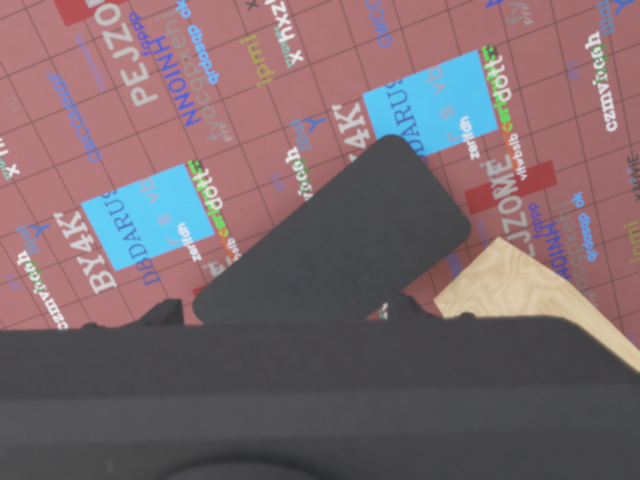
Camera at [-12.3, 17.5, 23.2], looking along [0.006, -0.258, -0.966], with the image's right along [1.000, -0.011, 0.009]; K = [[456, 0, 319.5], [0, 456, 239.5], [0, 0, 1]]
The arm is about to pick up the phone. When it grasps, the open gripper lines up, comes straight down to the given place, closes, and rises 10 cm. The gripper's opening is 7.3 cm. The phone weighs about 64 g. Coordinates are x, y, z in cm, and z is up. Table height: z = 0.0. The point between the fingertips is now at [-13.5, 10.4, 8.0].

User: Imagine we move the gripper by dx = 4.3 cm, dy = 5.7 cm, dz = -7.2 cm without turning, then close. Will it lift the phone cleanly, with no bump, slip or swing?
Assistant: No

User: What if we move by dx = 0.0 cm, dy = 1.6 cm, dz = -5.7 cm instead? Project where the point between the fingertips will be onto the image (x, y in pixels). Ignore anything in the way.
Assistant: [292, 238]

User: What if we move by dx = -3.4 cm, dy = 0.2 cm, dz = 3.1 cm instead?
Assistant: [163, 361]
